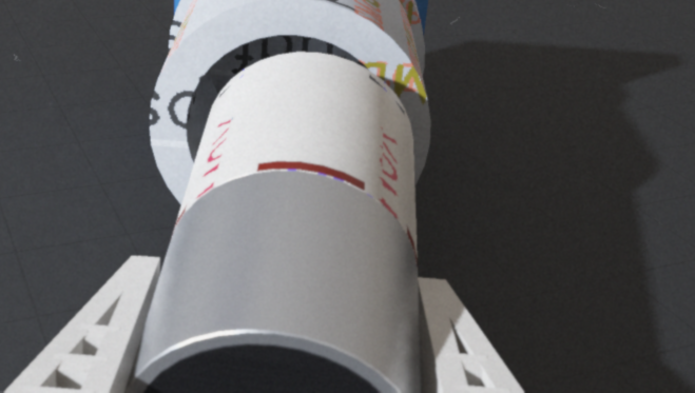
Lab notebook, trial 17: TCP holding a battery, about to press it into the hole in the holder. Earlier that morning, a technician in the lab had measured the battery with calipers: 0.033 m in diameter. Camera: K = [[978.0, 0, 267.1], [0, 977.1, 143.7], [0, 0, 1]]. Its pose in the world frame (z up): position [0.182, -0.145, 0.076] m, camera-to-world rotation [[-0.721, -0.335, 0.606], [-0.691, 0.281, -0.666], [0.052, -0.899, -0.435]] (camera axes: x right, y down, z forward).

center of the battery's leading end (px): [308, 143]
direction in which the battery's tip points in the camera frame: [0.11, -0.54, 0.84]
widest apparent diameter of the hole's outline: 207 px
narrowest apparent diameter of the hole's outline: 187 px
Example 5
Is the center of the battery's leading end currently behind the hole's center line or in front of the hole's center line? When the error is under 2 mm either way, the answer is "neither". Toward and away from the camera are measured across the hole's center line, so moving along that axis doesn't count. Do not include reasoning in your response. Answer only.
neither
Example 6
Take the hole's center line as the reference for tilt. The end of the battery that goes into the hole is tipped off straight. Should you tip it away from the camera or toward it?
away
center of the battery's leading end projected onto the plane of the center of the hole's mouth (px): [309, 133]
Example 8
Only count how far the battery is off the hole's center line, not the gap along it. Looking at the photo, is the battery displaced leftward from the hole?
No
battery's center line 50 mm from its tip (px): [278, 371]
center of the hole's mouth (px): [289, 133]
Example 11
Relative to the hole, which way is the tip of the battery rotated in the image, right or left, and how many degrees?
Right, 2.5 degrees
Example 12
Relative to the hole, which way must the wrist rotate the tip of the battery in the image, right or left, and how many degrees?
Left, 2.5 degrees
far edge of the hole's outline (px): [283, 222]
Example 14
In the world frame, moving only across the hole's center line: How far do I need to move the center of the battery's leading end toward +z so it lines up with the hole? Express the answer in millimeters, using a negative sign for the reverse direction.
-0.3
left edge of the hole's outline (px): [185, 126]
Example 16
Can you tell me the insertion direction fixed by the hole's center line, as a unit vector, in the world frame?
[0.65, -0.76, 0.00]
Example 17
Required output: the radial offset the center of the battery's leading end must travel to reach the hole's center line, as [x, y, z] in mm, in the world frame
[2.5, 2.1, -0.3]
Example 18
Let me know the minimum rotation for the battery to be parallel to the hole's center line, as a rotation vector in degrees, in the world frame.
[5, 5, 2]
